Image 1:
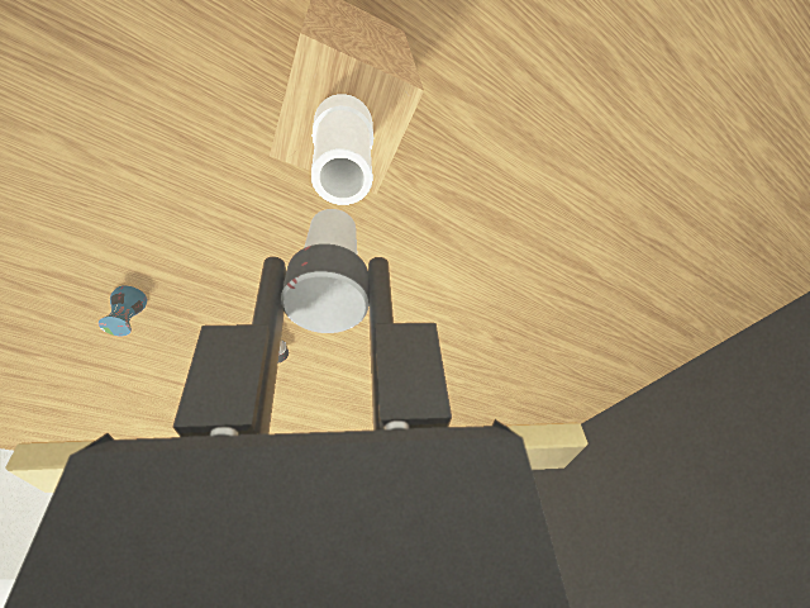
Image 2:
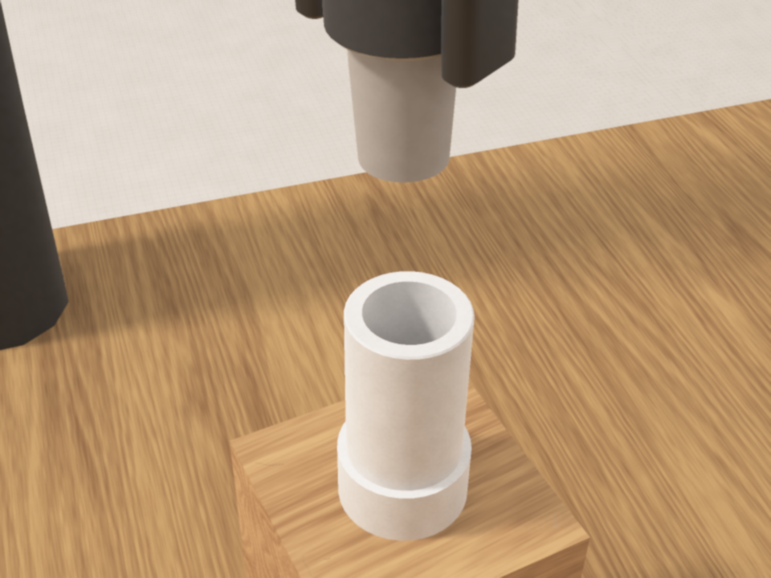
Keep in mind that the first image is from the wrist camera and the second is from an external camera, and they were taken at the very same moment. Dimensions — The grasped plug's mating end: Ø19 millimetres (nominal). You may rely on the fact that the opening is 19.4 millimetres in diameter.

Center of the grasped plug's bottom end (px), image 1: [333, 228]
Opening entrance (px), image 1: [342, 178]
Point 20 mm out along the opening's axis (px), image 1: [341, 203]
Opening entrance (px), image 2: [409, 312]
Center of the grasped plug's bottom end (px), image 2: [403, 156]
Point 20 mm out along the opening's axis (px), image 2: [412, 234]
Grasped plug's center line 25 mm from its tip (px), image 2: [403, 30]
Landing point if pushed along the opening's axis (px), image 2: [399, 306]
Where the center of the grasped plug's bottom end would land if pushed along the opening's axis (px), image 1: [335, 178]
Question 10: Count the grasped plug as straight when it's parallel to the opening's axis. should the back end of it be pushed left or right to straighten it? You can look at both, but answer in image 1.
right
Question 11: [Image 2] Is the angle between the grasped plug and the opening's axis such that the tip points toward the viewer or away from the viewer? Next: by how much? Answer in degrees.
Toward, 1°
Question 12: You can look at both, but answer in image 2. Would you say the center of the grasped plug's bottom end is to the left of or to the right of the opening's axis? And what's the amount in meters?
Left, 0.0020 m
